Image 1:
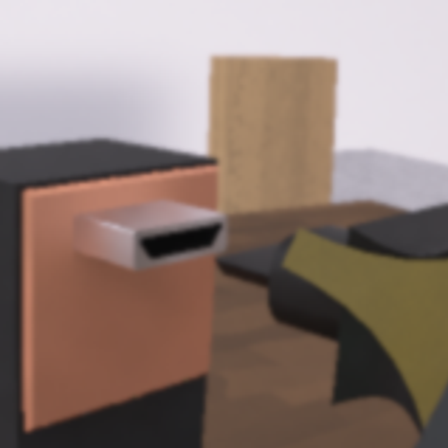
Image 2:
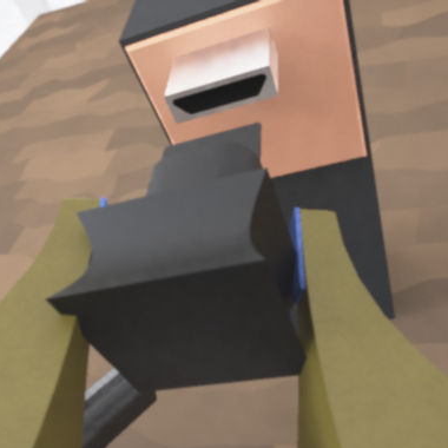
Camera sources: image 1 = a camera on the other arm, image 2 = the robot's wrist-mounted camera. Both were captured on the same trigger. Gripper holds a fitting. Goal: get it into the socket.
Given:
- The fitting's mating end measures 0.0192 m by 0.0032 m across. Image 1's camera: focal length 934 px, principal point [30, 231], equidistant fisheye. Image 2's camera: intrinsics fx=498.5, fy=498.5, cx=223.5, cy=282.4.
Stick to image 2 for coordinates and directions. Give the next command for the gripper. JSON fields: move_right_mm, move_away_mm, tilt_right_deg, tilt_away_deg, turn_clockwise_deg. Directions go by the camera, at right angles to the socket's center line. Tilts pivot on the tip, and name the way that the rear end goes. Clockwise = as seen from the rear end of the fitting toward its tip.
{"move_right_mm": 0.2, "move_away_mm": 0.4, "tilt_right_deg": 0, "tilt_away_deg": 0, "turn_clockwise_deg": 0}
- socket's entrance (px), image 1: [182, 241]
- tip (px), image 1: [251, 258]
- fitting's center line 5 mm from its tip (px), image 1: [274, 264]
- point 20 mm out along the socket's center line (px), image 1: [268, 265]
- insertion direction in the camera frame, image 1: [-0.58, -0.19, 0.79]
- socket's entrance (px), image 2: [220, 96]
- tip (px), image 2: [214, 141]
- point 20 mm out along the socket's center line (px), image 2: [213, 155]
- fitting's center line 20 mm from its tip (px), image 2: [204, 215]
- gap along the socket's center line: 16.2 mm
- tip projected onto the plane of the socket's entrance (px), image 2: [219, 94]
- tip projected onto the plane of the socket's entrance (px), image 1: [182, 238]
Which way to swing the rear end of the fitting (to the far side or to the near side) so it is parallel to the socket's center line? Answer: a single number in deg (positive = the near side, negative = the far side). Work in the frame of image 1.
+0.1
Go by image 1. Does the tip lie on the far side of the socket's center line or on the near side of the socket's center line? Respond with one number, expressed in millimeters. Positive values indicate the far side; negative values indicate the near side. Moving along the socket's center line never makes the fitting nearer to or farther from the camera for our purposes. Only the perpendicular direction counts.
-0.1
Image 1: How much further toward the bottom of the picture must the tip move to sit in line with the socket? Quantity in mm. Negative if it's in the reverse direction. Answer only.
+0.5
